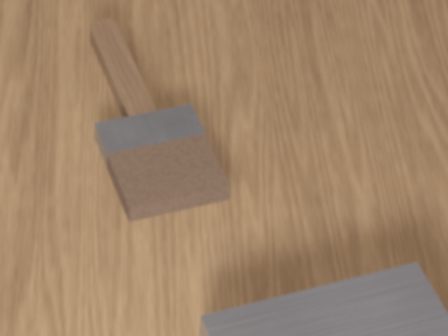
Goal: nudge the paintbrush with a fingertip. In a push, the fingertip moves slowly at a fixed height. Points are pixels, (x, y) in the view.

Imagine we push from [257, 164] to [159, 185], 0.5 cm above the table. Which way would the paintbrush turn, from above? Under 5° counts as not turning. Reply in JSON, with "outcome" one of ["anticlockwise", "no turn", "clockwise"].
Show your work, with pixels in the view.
In the view, it goes mostly left.
The center of mass is at [147, 130].
The push's line passes below the center of mass.
Pushing left, below the center of mass, turns it clockwise.
Answer: {"outcome": "clockwise"}
